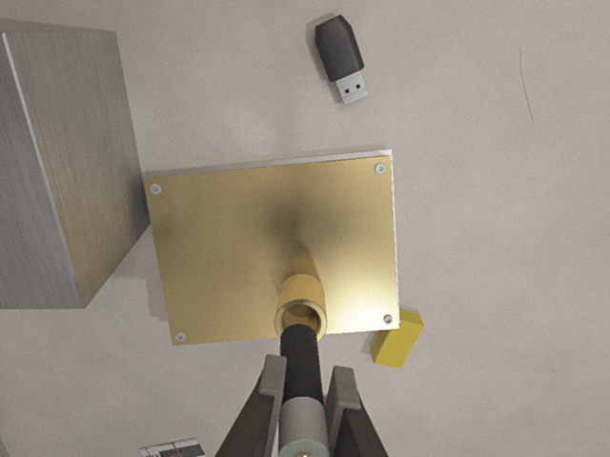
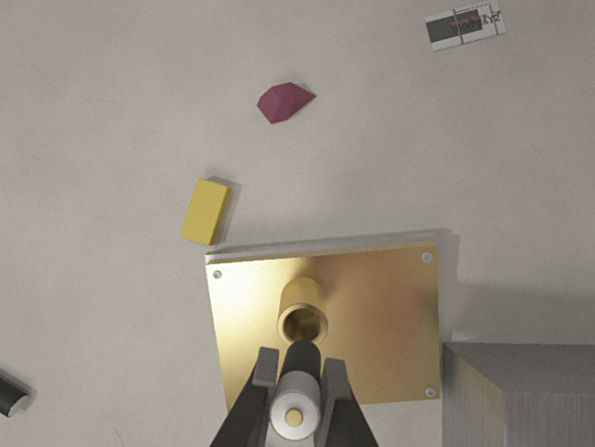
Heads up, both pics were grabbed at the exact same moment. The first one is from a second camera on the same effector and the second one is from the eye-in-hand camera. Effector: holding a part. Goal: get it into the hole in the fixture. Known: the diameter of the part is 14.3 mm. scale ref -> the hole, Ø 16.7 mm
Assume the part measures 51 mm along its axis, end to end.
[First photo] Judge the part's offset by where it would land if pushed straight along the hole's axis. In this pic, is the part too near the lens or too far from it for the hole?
Too near
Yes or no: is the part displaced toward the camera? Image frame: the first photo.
Yes
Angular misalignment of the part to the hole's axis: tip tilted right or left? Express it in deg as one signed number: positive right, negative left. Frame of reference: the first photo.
-4
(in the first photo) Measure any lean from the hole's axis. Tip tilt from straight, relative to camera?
13° toward the camera.
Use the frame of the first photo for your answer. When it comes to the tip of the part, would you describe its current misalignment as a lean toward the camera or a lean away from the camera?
Toward
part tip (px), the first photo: (298, 338)
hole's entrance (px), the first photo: (300, 323)
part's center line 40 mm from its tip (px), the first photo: (302, 427)
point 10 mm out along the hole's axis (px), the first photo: (300, 334)
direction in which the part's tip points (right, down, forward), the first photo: [-0.04, -0.42, 0.91]
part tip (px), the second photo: (303, 357)
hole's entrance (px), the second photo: (302, 327)
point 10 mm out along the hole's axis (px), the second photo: (302, 338)
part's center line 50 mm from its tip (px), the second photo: (294, 416)
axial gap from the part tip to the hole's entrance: 19.4 mm
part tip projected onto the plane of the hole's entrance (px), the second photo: (303, 333)
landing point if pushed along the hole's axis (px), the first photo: (299, 316)
